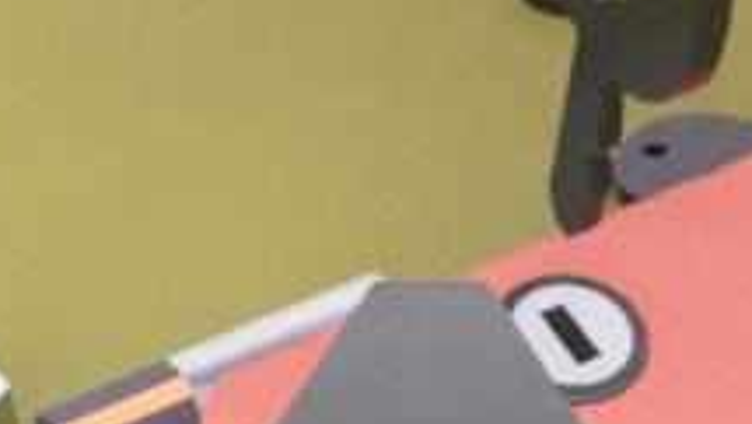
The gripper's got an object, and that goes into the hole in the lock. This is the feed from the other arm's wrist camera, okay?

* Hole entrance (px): [570, 334]
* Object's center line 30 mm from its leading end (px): [615, 25]
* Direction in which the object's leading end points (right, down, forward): [-0.11, 0.60, 0.79]
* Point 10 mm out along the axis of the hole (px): [583, 276]
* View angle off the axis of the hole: 39 degrees
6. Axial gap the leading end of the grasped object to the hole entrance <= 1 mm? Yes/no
No
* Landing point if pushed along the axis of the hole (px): [553, 321]
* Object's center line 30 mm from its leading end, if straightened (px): [617, 20]
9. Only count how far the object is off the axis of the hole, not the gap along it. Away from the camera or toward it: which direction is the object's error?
Away from the camera.
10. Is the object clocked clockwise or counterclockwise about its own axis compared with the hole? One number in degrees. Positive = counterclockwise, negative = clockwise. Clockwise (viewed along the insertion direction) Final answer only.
-4
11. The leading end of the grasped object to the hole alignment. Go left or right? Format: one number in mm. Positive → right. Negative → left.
+2
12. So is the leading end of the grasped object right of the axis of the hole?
No
